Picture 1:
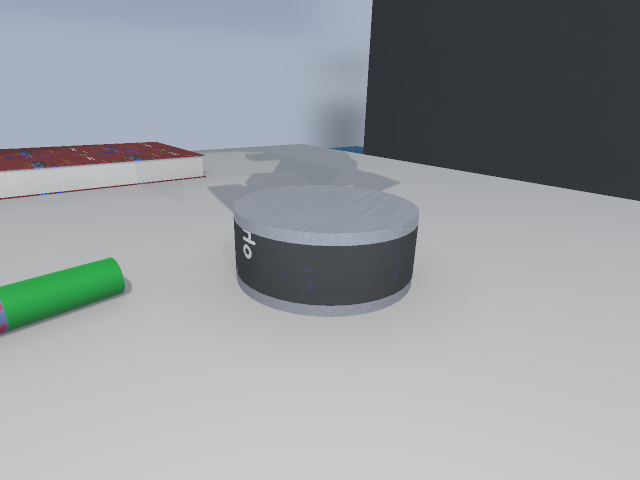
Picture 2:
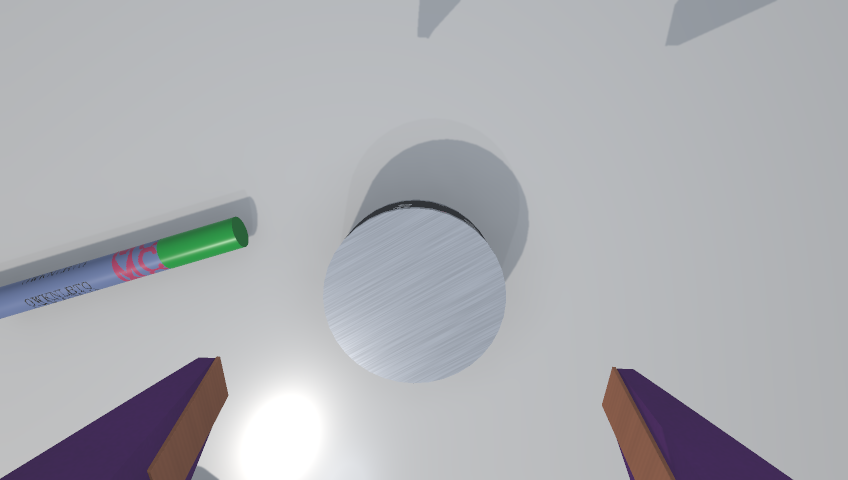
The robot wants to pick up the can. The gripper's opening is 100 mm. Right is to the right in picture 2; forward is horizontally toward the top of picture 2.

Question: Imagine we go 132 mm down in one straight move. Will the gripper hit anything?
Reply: Yes
